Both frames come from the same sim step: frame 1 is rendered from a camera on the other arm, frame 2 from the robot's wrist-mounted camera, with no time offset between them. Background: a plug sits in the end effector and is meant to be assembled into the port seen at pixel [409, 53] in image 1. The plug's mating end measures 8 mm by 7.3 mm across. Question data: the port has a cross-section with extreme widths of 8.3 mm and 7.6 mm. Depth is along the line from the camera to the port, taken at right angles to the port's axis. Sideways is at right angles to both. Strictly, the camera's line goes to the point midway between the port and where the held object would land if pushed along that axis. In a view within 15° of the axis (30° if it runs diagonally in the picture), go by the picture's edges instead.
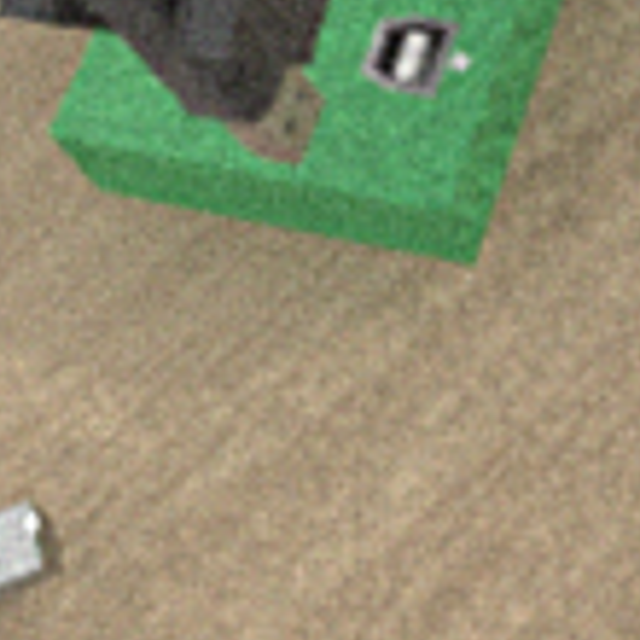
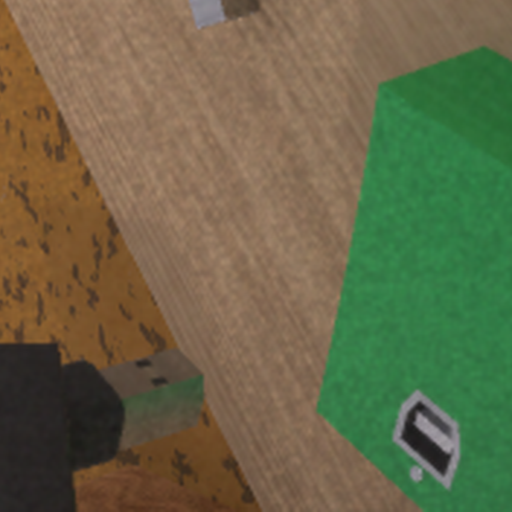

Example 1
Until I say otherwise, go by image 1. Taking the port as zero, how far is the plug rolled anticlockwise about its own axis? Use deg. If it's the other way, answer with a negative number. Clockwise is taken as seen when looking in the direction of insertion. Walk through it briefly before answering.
Across its tip, its midline runs from (270, 161) to (296, 96)
Matched to the port, that would run from (270, 161) to (296, 96)
So it's rolled about 0°
Answer: 0

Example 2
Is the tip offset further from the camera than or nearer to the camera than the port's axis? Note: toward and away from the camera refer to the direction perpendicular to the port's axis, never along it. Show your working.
Image 1: tip at (283, 129), port at (409, 53)
Image 2: tip at (186, 383), port at (428, 435)
Let g be the gap along the axis, d the offset away from image 1's camera, and s the offset to the right in image 1
s ≈ -16.4 mm
In image 1 it looks -2.0 mm out along the axis: 0.51 g + 0.86 d + 0.06 s = -2.0
In image 2 it looks 22.5 mm out along the axis: 0.81 g - 0.57 d + 0.15 s = 22.5
Solving: g = 21.2 mm, d = -13.7 mm
Answer: Nearer

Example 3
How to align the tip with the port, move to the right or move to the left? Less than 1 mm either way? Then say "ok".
Right

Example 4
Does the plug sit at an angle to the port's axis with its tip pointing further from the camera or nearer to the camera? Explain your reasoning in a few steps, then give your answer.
Tip at (283, 129)
20 mm back along its center line: (210, 41)
If it were straight, that would be at (229, 43)
The difference has a component of 10.3 px further from the camera
At about 8.41 px/mm, that's 10.3 / 8.41 = 1.2 mm
Its rear end leans asin(1.2 / 20) = 3° that way, so its tip points nearer to the camera
Answer: Nearer
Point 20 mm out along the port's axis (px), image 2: (297, 504)
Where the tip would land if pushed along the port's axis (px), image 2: (322, 325)
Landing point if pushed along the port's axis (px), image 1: (331, 205)

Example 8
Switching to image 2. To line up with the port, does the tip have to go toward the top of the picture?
No

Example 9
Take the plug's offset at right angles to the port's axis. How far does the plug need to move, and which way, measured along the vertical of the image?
18.6 mm toward the bottom
